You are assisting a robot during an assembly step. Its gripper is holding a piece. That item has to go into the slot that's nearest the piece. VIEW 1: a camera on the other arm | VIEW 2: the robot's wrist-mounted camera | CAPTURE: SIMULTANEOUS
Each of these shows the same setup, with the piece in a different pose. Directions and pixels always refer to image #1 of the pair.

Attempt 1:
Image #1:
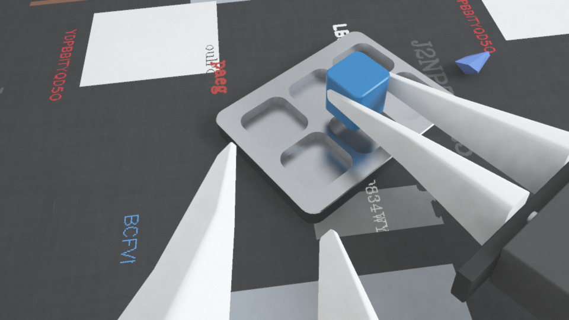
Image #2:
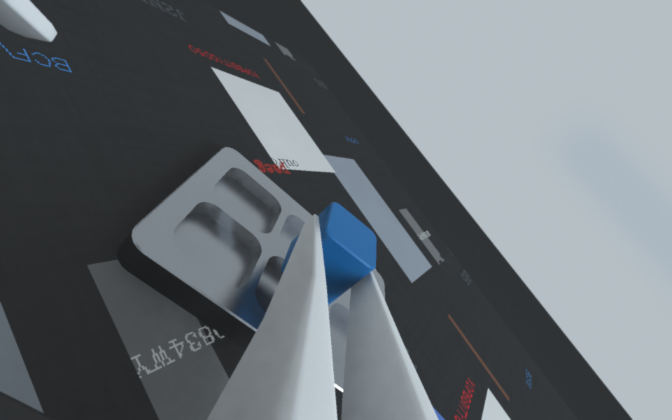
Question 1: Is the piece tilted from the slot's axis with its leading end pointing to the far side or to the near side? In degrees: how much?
far side, 2.5 deg

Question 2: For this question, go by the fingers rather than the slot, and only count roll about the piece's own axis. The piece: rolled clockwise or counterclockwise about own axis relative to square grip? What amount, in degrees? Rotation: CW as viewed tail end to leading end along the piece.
0.0 deg

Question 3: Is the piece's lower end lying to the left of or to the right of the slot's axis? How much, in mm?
left, 6 mm

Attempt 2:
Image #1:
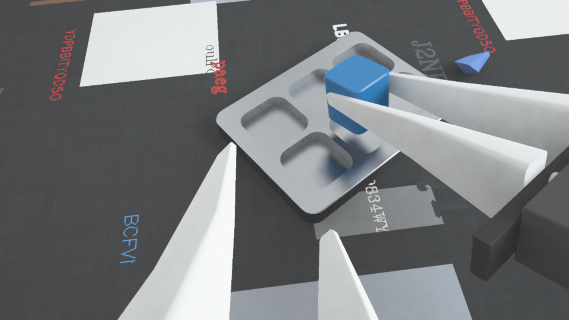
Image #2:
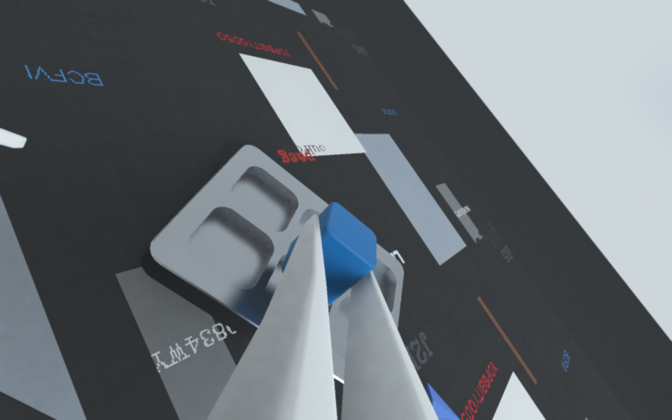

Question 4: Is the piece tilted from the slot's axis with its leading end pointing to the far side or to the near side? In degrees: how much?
near side, 7.8 deg

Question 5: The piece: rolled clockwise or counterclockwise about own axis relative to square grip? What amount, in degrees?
clockwise, 0.6 deg

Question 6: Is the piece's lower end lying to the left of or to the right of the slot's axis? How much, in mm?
left, 3 mm
